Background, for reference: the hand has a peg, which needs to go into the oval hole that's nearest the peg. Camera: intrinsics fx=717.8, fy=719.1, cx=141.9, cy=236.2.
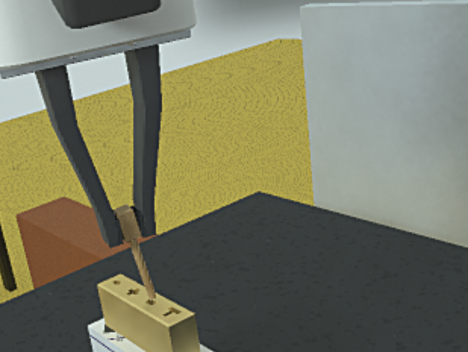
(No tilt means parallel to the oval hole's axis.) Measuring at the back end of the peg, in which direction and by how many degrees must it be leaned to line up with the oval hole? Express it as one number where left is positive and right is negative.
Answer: -8°

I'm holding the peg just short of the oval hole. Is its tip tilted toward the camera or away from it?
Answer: Away from the camera.
